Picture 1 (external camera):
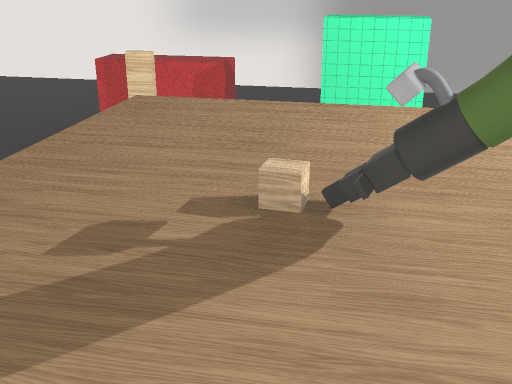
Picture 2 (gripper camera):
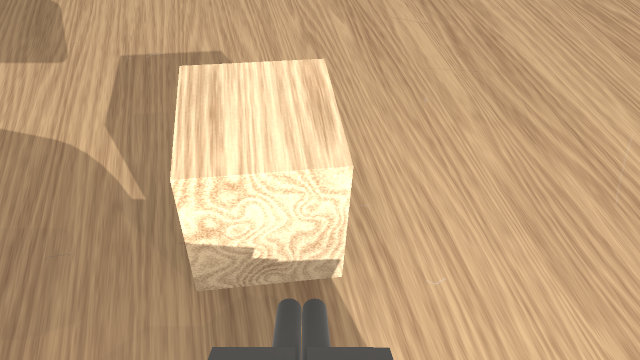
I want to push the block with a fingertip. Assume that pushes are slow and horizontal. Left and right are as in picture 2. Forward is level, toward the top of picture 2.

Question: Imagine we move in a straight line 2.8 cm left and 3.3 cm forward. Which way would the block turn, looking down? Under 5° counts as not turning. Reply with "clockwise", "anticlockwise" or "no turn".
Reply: clockwise

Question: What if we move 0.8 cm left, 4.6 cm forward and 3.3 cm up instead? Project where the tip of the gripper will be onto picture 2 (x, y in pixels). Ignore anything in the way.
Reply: (275, 122)

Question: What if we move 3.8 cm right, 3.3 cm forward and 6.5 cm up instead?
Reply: (488, 47)

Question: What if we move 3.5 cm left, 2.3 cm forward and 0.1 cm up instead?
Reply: (178, 260)
